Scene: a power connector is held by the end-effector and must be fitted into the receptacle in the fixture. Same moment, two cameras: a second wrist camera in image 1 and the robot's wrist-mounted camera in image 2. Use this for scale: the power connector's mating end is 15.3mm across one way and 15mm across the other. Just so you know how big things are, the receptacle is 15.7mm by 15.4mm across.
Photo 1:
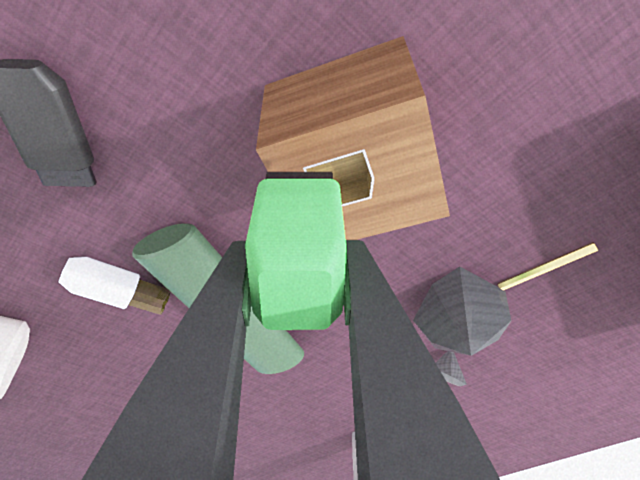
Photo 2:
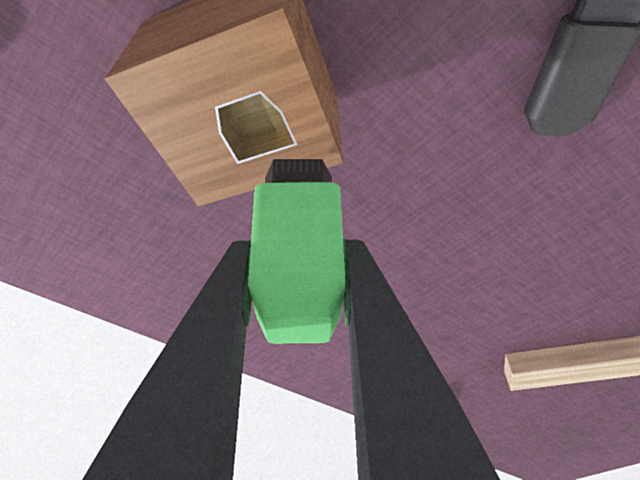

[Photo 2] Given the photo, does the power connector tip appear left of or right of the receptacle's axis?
Right
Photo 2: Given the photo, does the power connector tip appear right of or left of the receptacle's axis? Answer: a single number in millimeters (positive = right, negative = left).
12
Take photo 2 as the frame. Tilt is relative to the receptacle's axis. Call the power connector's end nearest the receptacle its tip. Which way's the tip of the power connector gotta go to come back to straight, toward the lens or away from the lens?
Away
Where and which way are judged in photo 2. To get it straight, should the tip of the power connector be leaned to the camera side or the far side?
Lean it 12° to the far side.
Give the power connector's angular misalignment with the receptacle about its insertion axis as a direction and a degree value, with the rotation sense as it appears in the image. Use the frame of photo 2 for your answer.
clockwise 20 deg
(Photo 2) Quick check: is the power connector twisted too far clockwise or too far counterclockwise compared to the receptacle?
clockwise
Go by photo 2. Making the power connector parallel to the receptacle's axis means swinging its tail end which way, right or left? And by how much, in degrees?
Left, 2°
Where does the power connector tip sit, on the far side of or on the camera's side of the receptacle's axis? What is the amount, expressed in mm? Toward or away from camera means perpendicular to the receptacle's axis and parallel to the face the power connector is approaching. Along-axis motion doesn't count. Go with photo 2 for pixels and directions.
Far side, 4 mm
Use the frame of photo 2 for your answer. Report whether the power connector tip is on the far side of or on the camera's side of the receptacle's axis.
Far side
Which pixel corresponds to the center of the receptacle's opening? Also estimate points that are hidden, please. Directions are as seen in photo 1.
x=342, y=182
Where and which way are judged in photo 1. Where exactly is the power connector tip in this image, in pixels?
x=300, y=199
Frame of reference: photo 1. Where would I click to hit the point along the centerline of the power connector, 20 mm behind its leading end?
x=298, y=246
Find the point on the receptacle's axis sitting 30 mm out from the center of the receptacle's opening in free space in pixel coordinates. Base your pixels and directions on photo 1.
x=349, y=266
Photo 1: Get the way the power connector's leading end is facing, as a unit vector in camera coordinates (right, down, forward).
[-0.01, -0.56, 0.83]
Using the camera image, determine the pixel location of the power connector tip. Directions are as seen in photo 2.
x=298, y=180
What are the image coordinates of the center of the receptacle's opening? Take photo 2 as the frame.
x=253, y=128
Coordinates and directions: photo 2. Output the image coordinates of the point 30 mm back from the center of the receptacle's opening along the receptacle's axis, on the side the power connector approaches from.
x=240, y=210
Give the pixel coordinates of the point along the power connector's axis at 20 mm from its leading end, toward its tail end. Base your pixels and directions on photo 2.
x=298, y=254
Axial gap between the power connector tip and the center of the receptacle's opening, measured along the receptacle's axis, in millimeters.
13 mm
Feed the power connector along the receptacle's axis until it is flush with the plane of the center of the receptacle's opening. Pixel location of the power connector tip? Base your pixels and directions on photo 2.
x=299, y=147
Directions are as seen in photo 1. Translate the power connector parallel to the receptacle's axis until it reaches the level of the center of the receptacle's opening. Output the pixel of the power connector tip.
x=300, y=165
